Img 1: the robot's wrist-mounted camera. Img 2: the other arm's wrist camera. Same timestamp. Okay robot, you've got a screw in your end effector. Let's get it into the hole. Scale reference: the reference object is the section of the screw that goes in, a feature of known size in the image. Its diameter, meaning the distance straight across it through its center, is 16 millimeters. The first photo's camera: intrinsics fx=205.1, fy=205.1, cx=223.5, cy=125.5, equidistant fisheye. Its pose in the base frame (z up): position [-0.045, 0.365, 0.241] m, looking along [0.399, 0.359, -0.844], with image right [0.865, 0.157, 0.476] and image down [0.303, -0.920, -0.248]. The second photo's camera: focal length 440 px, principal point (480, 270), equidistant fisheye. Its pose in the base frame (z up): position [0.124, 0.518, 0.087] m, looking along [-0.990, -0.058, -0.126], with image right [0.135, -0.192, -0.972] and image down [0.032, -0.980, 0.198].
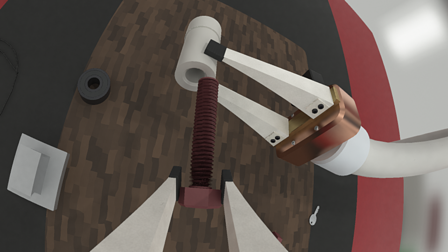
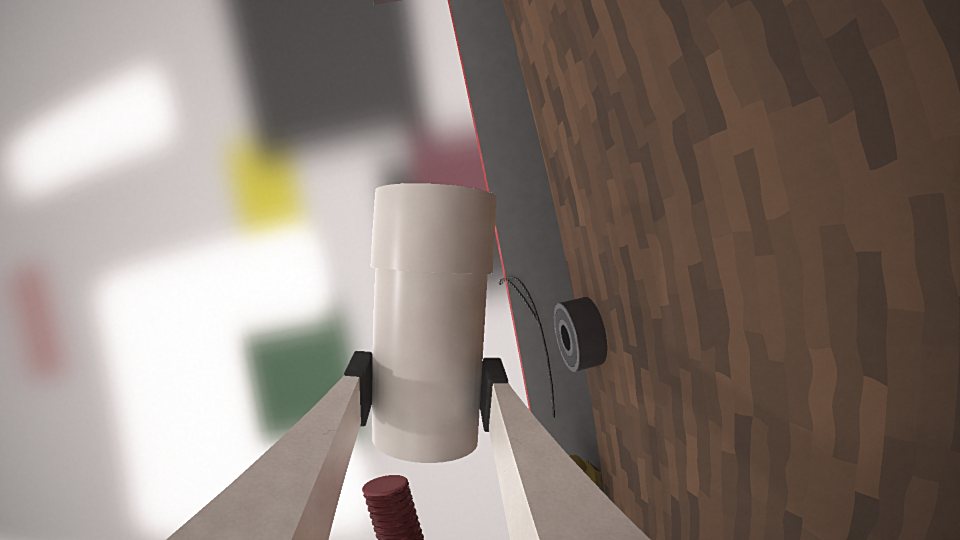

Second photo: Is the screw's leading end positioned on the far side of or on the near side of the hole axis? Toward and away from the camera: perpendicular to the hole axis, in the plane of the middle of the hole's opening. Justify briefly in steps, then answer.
The second photo: tip at (384, 483), hole at (425, 439)
The first photo: tip at (208, 81), hole at (194, 77)
Let g be the gap along the axis, d the offset away from the second photo's camera, and s the offset to the right in the second photo
s ≈ -13.2 mm
In the second photo it looks 15.3 mm out along the axis: 0.91 g - 0.4 d - 0.02 s = 15.3
In the first photo it looks 10.9 mm across the axis (right is positive): -0.95 d - 0.3 s = 10.9
Solving: g = 13.3 mm, d = -7.3 mm
Answer: near side
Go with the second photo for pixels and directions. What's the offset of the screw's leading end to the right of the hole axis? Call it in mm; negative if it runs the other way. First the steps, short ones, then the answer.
Tip at (384, 483), hole at (425, 439)
Gap along the axis ≈ 13.2 mm
Pushed straight in, it lands at (383, 447)
Its miss has a component of 41.2 px left
Scale that way ≈ 3.11 px/mm
Offset = 41.2 / 3.11 = 13.2 mm
Answer: -13.2
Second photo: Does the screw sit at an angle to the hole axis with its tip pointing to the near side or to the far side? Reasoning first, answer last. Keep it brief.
Tip at (384, 483)
10 mm back along its center line: (391, 510)
If it were straight, that would be at (385, 508)
The difference has a component of 2.0 px to the near side
At about 1.58 px/mm, that's 2.0 / 1.58 = 1.3 mm
Its back end leans asin(1.3 / 10) = 7° that way, so its tip points to the far side
Answer: far side
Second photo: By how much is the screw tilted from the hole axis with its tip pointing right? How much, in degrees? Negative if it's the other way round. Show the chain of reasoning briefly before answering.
Tip at (384, 483)
10 mm back along its center line: (391, 510)
If it were straight, that would be at (385, 508)
The difference has a component of 7.1 px right
At about 3.03 px/mm, that's 7.1 / 3.03 = 2.3 mm
Its back end leans asin(2.3 / 10) = 13° that way, so its tip points left
Answer: -13
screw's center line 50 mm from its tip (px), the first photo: (203, 146)
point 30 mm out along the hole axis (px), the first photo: (189, 104)
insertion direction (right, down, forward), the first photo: [0.03, -0.83, 0.56]
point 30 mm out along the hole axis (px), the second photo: (423, 514)
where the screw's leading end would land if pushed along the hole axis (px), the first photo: (209, 70)
